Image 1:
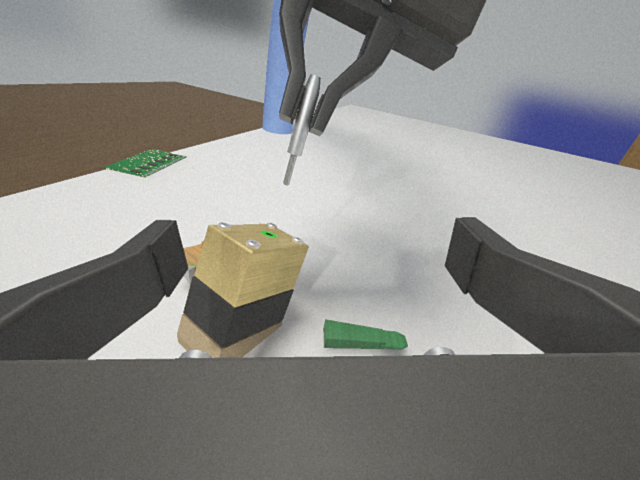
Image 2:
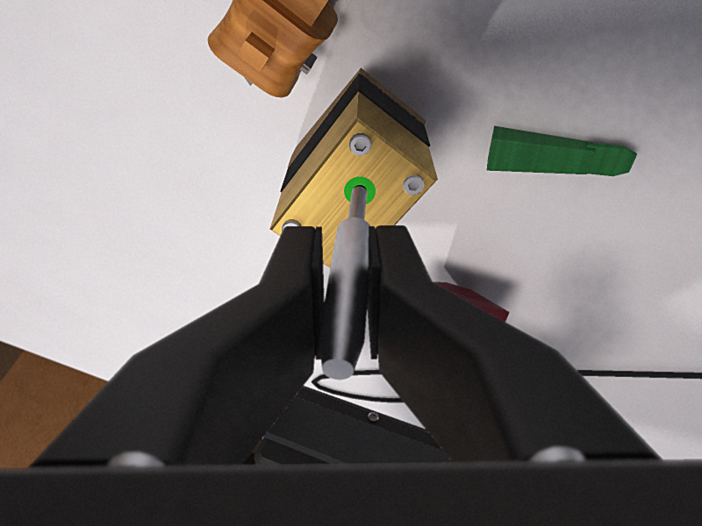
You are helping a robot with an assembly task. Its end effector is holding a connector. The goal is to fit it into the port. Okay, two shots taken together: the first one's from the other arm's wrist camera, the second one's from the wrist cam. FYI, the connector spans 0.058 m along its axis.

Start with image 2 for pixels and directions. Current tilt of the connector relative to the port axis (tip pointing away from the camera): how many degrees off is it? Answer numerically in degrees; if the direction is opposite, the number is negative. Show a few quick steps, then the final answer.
If it were straight, the connector would be seen about 25° from end-on
It's seen about 31° from end-on
Its tail end leans 31 - 25 = 6° away from the camera, so its tip points towards the camera
=> -6
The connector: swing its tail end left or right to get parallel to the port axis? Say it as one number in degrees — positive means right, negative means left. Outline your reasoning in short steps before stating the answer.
Tip at (359,191)
50 mm back along its center line: (342,334)
If it were straight, that would be at (356,313)
The difference has a component of 13.6 px left
At about 5.6 px/mm, that's 13.6 / 5.6 = 2.4 mm
Its tail end leans asin(2.4 / 50) = 3° that way, so its tip points right
=> +3
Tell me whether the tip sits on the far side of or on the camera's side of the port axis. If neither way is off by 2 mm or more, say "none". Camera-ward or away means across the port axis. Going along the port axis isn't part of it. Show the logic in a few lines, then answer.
Image 2: tip at (359,191), port at (359,191)
Image 1: tip at (285,184), port at (269,234)
Let g be the gap along the axis, d the offset away from image 2's camera, and s the offset to the right in image 2
s ≈ -0.1 mm
In image 2 it looks 0.2 mm out along the axis: 0.42 g + 0.91 d = 0.2
In image 1 it looks 30.1 mm out along the axis: 0.96 g - 0.29 d = 30.1
Solving: g = 27.6 mm, d = -12.5 mm
=> Camera's side
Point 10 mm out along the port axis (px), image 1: (274,217)
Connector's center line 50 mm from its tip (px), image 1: (311,93)
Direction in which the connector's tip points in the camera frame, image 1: [-0.30, 0.88, 0.36]
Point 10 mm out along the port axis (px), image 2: (359,205)
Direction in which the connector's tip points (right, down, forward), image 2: [0.08, -0.63, 0.78]
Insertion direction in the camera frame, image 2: [0.03, -0.54, 0.84]
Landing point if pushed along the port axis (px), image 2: (360,152)
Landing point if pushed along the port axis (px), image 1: (271,228)
